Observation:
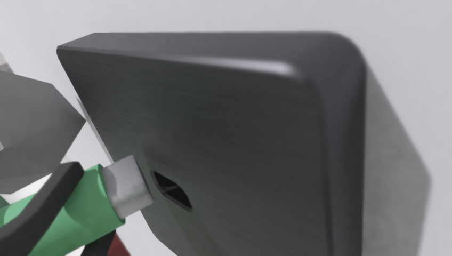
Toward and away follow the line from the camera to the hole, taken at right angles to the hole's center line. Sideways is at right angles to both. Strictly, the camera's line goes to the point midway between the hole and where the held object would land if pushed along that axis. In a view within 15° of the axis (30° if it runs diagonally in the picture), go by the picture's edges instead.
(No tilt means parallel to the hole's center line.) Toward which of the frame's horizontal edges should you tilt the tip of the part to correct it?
Toward the top edge
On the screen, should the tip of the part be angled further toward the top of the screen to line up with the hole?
Yes
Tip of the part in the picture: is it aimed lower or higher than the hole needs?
lower
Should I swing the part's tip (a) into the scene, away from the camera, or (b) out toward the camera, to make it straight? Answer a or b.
a
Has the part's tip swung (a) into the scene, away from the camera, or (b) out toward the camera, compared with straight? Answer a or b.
b
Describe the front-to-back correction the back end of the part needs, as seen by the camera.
Leaning toward the camera
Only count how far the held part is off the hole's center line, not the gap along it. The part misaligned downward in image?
No
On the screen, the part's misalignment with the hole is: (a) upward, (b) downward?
(a) upward
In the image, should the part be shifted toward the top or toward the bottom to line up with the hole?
Toward the bottom
